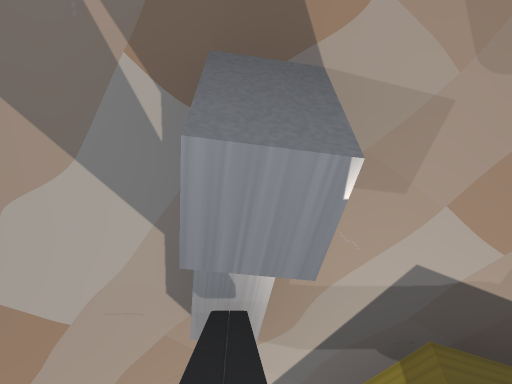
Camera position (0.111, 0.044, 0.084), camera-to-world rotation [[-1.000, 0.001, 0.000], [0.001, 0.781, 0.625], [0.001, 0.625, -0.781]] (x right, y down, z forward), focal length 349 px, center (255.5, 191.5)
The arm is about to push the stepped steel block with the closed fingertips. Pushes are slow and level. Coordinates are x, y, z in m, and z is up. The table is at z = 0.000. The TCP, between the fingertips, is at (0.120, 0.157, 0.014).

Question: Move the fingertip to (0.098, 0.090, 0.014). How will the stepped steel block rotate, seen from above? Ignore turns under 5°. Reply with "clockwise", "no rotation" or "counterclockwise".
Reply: counterclockwise
